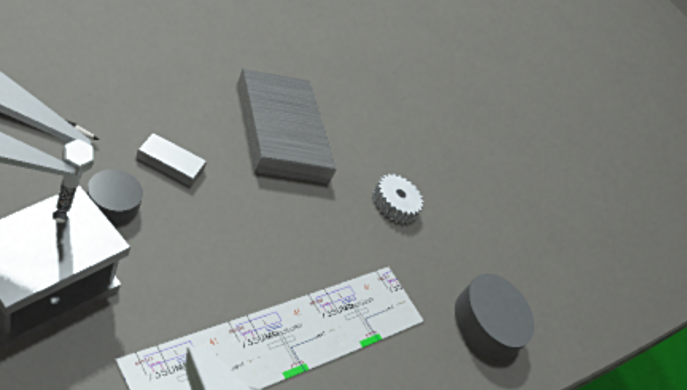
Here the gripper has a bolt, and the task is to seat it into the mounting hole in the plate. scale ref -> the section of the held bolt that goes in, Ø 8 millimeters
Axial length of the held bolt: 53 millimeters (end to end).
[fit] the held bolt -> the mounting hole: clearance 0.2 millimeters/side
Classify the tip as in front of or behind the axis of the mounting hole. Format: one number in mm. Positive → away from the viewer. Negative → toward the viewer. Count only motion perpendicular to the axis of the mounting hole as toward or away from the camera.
3
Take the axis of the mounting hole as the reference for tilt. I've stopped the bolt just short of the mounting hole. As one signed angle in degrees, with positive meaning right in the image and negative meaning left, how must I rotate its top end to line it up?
-4.0°
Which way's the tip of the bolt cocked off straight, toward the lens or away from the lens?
Away
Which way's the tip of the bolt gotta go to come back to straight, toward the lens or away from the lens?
Toward
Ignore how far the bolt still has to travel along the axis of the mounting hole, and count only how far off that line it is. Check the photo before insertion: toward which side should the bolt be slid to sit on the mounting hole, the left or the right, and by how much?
The left, 1 mm
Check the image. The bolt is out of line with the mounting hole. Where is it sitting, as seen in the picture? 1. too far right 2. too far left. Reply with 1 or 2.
1
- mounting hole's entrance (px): [59, 215]
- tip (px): [63, 206]
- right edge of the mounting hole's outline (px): [68, 216]
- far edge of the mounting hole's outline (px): [60, 209]
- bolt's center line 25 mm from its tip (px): [70, 183]
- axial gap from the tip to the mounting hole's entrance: 4 mm
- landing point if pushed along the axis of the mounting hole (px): [62, 211]
